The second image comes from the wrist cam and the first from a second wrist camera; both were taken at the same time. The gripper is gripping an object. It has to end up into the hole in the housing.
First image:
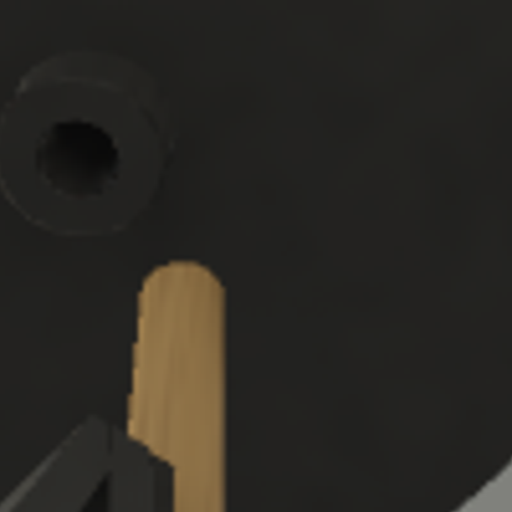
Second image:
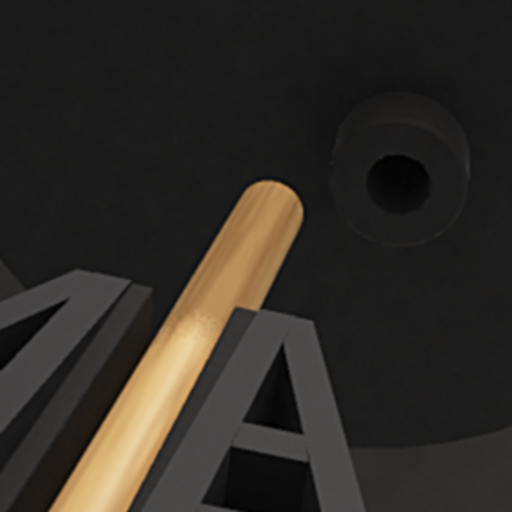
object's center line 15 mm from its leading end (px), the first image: [176, 412]
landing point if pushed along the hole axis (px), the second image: [285, 165]
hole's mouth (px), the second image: [398, 185]
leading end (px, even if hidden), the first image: [182, 293]
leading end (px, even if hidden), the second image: [272, 209]
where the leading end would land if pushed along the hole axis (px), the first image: [193, 239]

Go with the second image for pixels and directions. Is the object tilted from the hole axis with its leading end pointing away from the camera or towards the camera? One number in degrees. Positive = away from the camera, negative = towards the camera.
0.7

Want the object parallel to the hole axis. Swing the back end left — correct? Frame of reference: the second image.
no

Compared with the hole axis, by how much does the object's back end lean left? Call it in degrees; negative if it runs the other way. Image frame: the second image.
5.3
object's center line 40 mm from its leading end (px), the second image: [134, 459]
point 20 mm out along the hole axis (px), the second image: [386, 284]
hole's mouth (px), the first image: [77, 159]
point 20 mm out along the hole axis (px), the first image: [28, 270]

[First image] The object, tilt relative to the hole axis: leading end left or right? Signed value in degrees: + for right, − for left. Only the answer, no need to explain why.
-4.6
